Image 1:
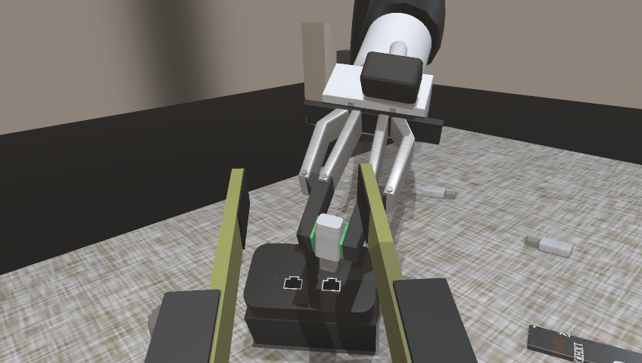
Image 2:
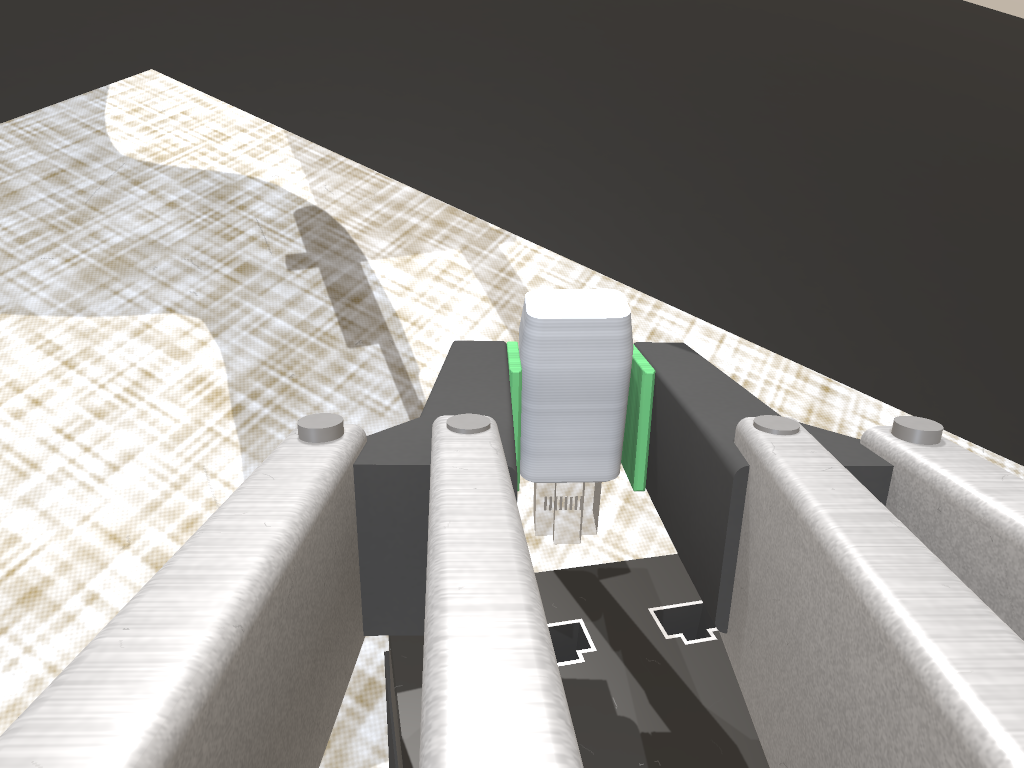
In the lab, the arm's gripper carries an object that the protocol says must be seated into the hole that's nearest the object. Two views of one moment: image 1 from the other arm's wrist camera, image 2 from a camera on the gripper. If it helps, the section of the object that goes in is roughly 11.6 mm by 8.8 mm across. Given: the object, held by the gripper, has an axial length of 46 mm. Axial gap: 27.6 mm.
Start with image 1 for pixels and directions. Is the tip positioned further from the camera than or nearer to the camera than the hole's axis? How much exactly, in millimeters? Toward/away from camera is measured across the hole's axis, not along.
nearer, 2 mm
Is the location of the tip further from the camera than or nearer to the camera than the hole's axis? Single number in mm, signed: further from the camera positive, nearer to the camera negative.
-2
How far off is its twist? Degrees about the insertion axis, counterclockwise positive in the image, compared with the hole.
-13
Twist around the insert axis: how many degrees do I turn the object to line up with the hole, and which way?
13°, counterclockwise
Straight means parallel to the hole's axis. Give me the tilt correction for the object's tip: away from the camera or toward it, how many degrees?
Away from the camera, 6°
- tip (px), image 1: (328, 267)
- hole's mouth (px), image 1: (331, 285)
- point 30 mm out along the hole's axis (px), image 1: (328, 263)
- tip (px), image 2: (564, 523)
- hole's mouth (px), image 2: (557, 639)
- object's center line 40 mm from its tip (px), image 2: (574, 339)
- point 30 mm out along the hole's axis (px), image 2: (569, 519)
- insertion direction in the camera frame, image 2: [-0.05, 0.91, 0.42]
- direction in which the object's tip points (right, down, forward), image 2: [0.00, 0.85, 0.53]
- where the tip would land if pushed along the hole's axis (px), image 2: (553, 632)
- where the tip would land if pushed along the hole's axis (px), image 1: (331, 288)
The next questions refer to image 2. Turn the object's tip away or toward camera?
toward
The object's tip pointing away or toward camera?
away
